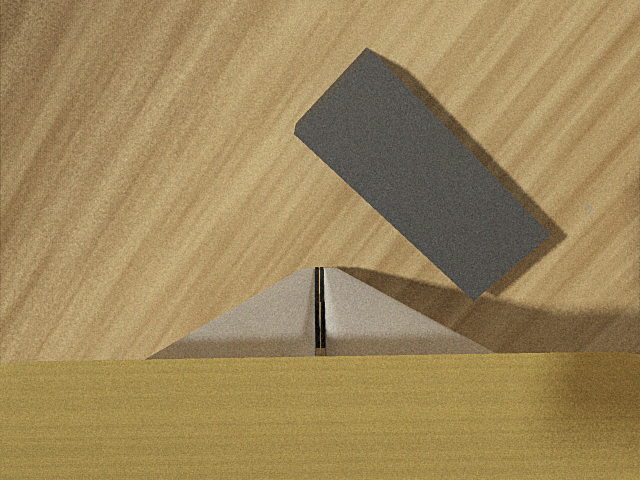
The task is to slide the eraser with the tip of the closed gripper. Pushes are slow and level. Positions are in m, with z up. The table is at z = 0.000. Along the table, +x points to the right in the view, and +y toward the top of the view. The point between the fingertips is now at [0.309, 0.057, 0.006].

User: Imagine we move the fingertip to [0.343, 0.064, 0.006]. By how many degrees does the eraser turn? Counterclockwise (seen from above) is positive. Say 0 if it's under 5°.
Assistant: 22
